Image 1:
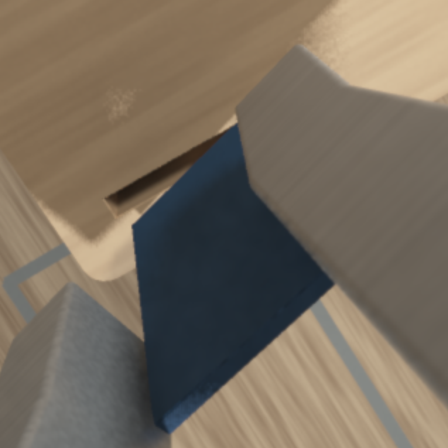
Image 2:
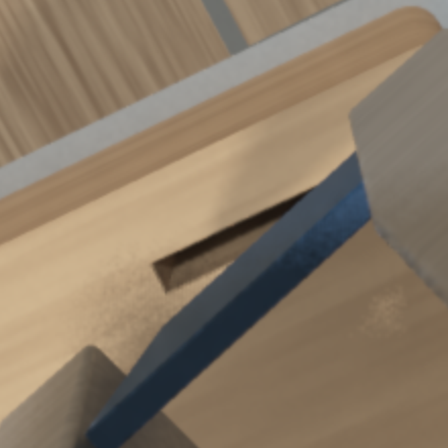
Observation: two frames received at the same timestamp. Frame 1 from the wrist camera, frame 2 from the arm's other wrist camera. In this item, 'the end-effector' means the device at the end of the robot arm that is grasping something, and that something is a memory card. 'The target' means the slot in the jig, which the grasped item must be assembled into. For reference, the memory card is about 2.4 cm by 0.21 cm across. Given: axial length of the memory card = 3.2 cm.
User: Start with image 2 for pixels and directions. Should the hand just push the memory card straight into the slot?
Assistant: Not yet. Swing the memory card's rear end 4° right and 9° farther from the camera, pivoting on its leading end. Roll it 17° clockwise, as seen from its rear end. Shift the memory card 0.9 mm right and 1.0 mm closer to the camera. Then guide it straight in.
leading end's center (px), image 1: (203, 164)
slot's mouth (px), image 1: (195, 160)
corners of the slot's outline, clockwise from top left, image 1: (104, 199), (275, 102), (286, 121), (116, 217)
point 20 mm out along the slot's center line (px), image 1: (204, 237)
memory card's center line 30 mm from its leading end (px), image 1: (246, 335)
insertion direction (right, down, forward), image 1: [-0.03, -0.22, 0.97]
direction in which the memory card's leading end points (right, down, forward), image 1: [-0.10, -0.36, 0.93]
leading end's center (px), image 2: (274, 240)
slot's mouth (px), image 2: (286, 218)
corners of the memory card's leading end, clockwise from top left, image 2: (162, 325), (370, 136), (387, 155), (179, 344)
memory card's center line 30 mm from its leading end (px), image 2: (238, 313)
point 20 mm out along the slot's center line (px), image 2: (284, 298)
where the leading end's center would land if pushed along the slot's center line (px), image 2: (275, 228)
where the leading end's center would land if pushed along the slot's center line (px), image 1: (202, 153)
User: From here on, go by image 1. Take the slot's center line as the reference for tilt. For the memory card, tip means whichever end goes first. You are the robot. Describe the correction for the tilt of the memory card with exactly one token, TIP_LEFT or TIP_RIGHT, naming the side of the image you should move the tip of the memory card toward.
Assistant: TIP_RIGHT
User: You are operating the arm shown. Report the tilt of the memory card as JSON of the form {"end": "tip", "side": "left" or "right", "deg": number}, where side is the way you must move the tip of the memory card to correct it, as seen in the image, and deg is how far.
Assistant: {"end": "tip", "side": "right", "deg": 3}
